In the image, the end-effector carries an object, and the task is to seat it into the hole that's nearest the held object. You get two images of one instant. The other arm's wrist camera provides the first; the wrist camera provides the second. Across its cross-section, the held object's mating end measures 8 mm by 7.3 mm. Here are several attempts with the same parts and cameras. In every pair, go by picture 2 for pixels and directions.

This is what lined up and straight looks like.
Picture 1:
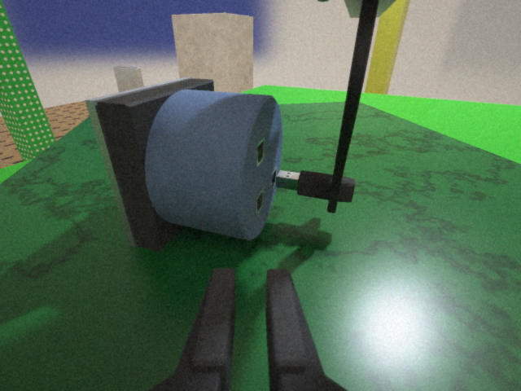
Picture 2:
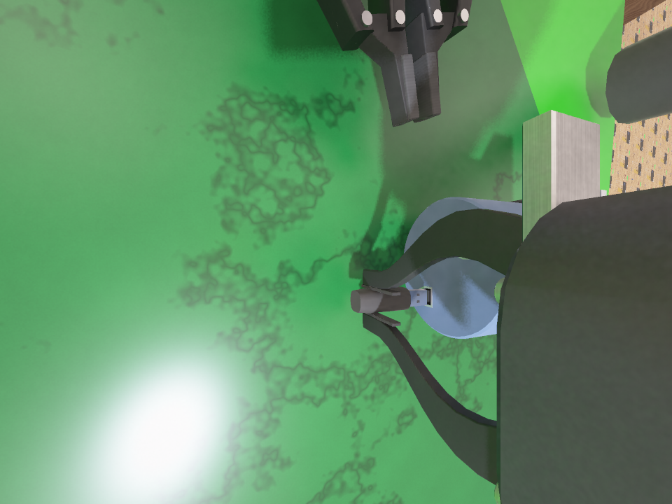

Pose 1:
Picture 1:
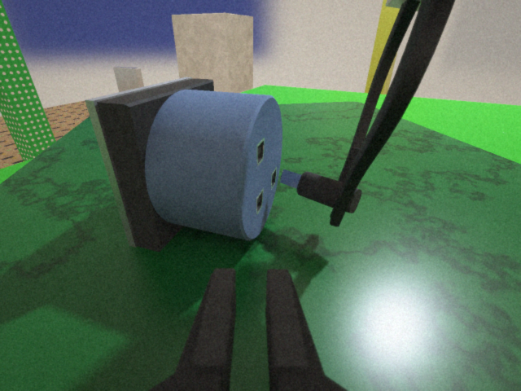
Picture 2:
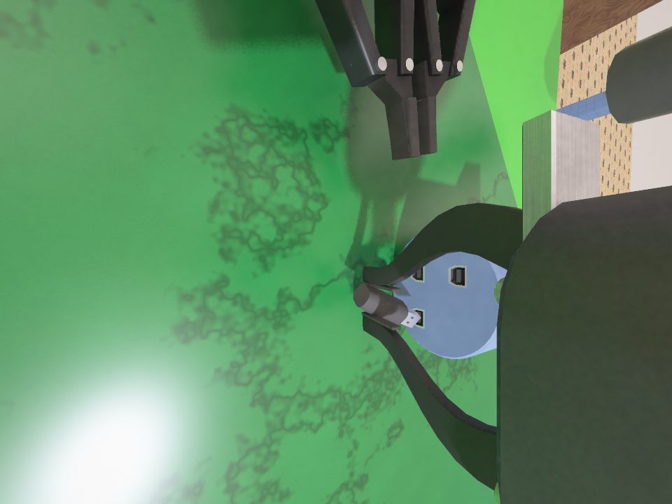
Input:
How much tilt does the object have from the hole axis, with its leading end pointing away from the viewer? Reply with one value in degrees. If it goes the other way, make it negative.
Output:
11
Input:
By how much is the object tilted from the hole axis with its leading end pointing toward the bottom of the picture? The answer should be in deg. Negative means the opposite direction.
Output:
22
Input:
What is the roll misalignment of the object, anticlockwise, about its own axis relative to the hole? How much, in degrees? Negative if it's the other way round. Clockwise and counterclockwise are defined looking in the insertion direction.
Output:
-31
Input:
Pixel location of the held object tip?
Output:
[413, 318]
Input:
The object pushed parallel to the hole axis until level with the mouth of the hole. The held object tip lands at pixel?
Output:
[421, 316]
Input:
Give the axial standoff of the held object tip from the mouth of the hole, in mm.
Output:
6.3

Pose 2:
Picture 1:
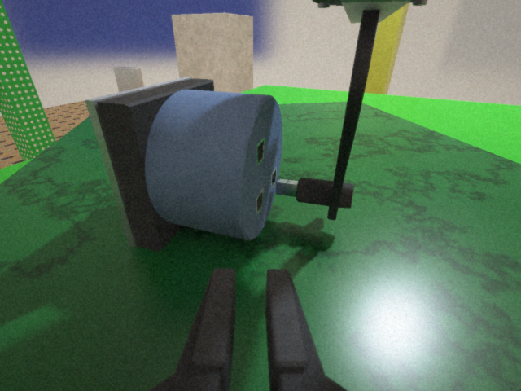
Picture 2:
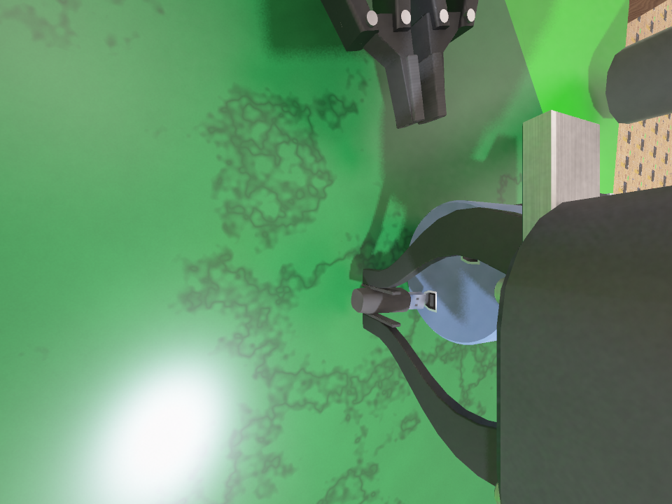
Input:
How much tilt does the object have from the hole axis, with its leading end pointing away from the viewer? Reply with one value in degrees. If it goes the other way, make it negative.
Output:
5
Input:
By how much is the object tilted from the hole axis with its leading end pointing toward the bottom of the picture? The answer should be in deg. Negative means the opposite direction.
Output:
2
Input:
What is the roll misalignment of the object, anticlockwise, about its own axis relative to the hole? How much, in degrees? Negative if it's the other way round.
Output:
-13
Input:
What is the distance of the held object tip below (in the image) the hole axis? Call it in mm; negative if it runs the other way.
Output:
-1.2
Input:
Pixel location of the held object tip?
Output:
[420, 299]
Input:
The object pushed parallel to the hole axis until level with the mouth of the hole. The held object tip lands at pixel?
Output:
[424, 298]
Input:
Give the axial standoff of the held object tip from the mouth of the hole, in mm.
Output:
2.5

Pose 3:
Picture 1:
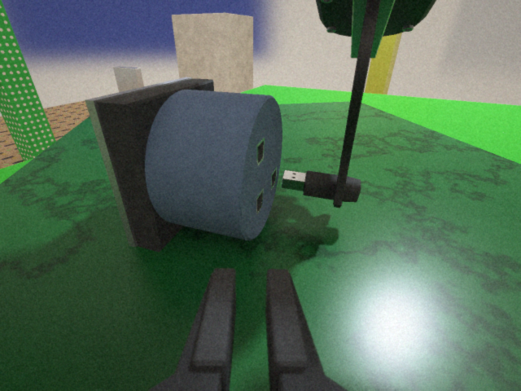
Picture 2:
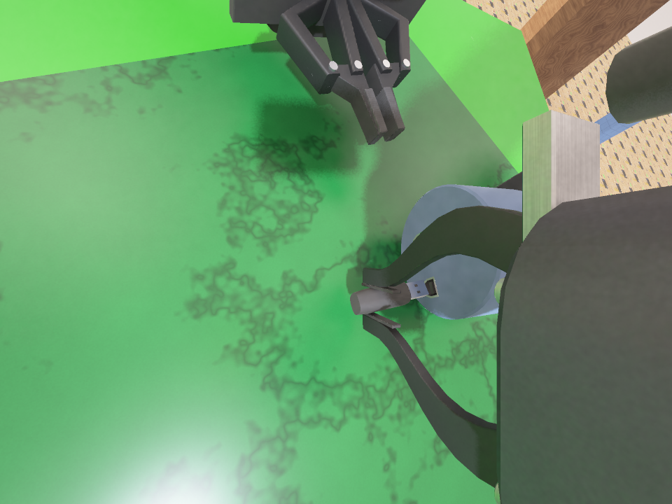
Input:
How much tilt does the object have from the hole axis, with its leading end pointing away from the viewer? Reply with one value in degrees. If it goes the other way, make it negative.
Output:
-2
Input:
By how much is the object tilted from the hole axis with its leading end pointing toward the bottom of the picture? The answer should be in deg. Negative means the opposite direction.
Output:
-6
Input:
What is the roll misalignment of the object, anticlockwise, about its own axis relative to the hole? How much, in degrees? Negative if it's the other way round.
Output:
8
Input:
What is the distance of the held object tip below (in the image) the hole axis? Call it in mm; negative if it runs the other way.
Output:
0.1
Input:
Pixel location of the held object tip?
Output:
[422, 288]
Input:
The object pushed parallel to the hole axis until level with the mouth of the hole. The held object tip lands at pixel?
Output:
[430, 288]
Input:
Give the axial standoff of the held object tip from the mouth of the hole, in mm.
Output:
5.1

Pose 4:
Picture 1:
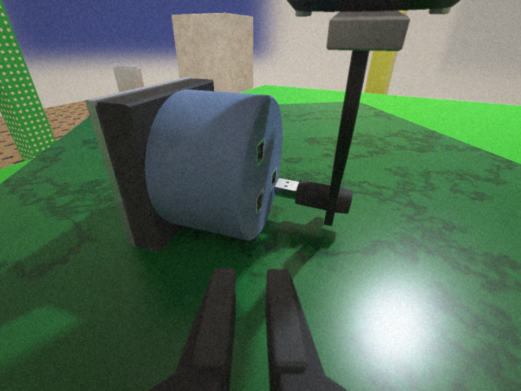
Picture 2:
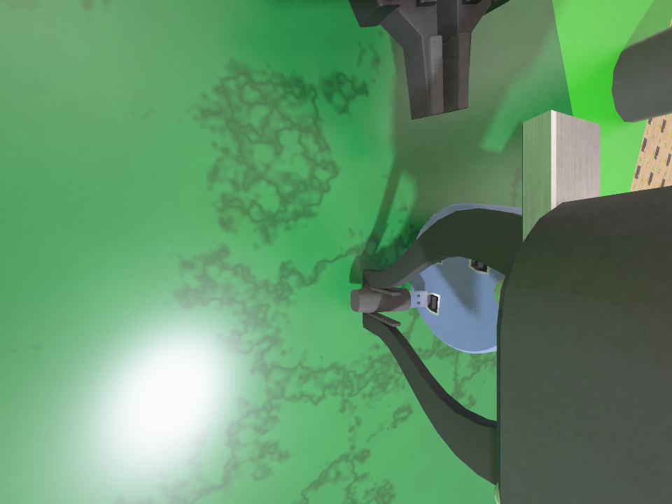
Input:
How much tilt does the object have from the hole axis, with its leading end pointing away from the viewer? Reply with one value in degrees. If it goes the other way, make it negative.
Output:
-1
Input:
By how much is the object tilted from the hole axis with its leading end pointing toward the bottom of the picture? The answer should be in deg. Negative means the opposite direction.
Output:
2
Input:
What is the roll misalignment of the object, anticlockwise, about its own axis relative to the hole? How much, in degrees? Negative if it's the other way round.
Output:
10
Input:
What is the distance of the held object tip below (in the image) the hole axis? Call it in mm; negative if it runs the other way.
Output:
-2.7
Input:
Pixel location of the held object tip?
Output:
[423, 298]
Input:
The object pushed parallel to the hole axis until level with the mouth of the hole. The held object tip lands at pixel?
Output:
[426, 298]
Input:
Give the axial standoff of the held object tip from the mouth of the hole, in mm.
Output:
2.1
